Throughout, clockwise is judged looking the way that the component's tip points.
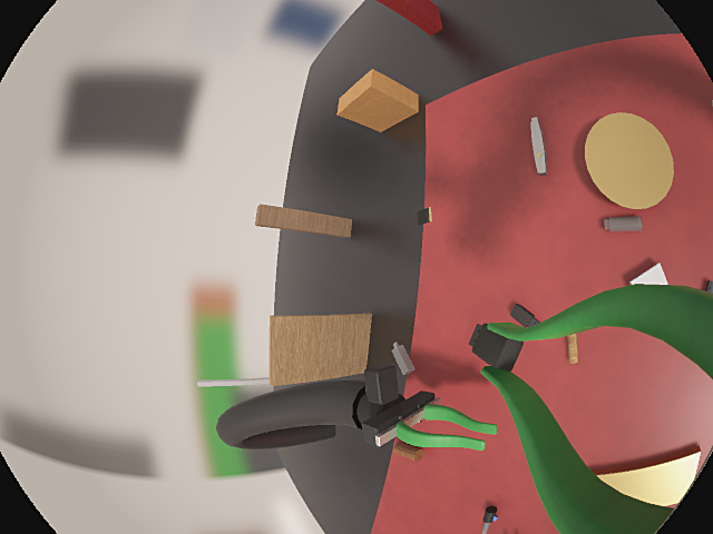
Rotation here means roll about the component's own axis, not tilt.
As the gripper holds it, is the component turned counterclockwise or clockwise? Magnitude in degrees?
Clockwise, 19°
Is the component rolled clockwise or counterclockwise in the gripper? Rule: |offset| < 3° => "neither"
Clockwise
